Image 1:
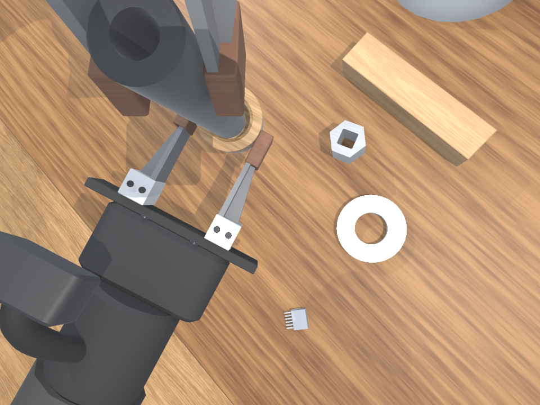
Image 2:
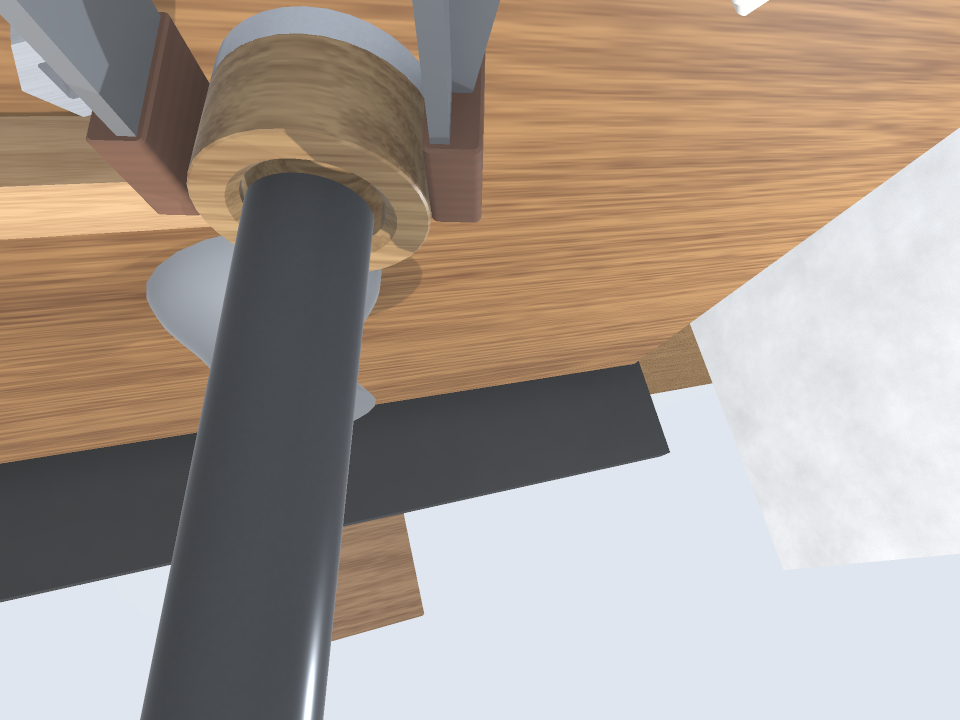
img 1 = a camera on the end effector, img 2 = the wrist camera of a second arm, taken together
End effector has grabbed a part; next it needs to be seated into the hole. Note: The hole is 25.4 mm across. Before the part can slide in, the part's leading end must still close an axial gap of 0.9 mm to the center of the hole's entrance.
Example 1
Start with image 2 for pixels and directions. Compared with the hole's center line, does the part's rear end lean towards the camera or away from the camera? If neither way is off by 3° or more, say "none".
none

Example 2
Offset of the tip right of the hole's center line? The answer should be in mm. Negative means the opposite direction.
-0.5

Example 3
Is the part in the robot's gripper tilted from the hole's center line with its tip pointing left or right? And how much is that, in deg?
0.2° left

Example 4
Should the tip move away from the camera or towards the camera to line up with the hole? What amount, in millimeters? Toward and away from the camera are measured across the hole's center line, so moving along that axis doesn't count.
1.5 mm away

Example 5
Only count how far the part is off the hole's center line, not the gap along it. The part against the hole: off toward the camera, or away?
toward the camera
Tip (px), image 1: (227, 120)
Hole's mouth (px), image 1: (229, 117)
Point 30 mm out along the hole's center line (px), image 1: (221, 110)
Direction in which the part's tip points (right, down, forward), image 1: [0.02, -0.10, 0.99]
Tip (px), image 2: (310, 213)
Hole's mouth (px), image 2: (313, 215)
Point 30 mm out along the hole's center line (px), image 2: (289, 374)
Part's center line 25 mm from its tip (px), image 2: (290, 346)
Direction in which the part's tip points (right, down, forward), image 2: [0.02, -0.92, 0.38]
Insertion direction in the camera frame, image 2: [0.02, -0.92, 0.38]
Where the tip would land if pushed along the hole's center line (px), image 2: (311, 209)
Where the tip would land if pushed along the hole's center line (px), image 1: (227, 120)
